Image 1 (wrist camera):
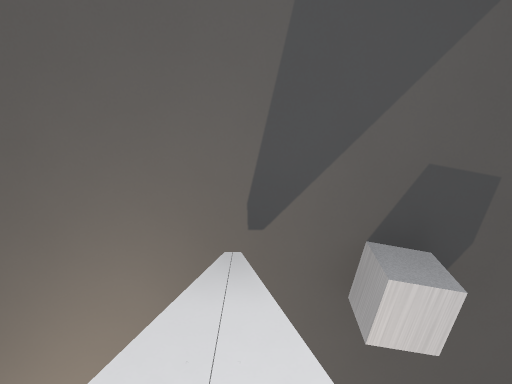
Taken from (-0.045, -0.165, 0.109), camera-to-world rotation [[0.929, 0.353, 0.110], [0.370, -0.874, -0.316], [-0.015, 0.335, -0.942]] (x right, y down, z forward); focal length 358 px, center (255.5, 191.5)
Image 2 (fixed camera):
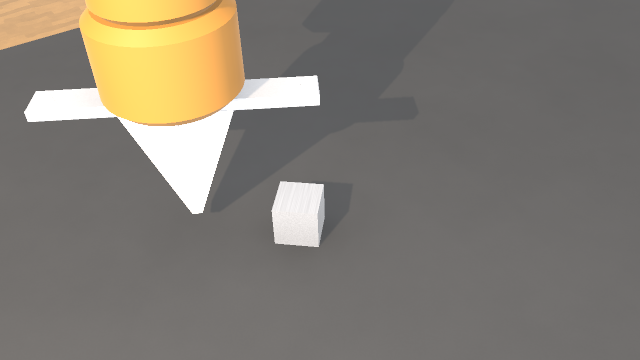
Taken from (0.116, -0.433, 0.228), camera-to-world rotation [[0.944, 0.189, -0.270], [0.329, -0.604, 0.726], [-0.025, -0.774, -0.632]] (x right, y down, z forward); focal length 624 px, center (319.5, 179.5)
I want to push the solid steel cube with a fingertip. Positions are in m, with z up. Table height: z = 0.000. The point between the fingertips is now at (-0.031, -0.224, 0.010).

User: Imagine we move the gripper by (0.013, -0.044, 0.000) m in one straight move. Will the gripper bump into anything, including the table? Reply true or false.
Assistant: false
